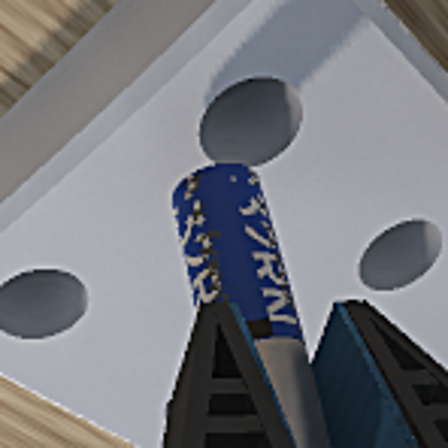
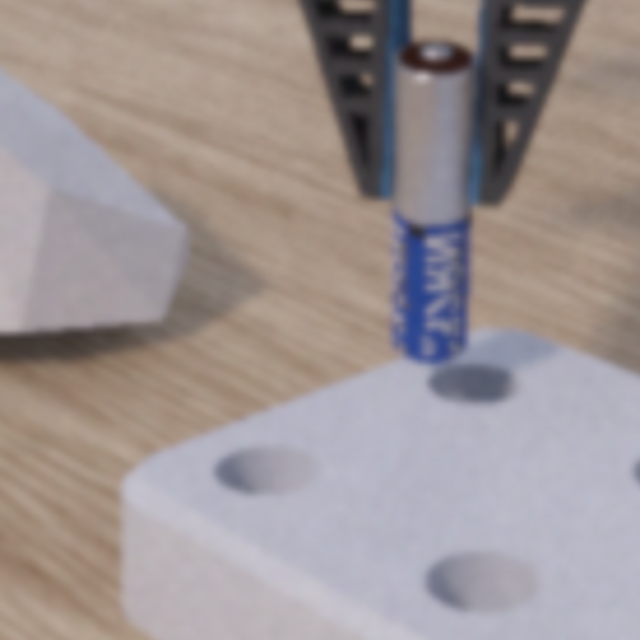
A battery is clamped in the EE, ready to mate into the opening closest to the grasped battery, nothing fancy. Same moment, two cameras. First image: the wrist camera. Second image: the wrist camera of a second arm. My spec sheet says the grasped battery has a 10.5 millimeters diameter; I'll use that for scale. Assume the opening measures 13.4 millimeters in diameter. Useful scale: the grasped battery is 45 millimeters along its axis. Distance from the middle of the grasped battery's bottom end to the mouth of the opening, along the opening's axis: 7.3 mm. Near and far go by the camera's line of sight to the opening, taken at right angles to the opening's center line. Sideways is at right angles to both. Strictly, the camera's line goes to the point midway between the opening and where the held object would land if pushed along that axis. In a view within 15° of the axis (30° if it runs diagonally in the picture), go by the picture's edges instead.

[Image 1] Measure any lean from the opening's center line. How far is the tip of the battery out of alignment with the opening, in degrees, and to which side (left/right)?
6 degrees, right
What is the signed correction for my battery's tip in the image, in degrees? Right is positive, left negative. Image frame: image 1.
-6°
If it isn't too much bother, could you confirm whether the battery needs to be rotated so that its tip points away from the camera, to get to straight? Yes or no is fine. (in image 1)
Yes
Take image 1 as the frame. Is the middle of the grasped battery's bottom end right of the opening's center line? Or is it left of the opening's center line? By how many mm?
7 mm left
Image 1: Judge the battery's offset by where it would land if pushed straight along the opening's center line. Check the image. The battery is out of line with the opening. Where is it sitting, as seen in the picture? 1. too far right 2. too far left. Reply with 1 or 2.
2
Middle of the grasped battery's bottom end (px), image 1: [214, 189]
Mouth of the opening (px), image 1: [251, 124]
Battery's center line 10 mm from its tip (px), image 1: [234, 262]
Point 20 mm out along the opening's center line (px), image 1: [305, 235]
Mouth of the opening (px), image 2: [474, 383]
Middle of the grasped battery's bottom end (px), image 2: [429, 342]
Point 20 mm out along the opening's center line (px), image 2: [479, 247]
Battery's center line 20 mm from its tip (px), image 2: [432, 218]
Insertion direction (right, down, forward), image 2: [-0.05, 0.97, 0.24]
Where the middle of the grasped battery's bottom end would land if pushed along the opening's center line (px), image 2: [427, 392]
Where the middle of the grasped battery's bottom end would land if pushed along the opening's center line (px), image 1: [198, 150]
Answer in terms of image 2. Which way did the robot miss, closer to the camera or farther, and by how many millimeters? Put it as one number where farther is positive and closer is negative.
-3 mm
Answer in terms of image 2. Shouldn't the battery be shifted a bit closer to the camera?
No
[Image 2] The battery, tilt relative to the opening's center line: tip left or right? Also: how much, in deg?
0°
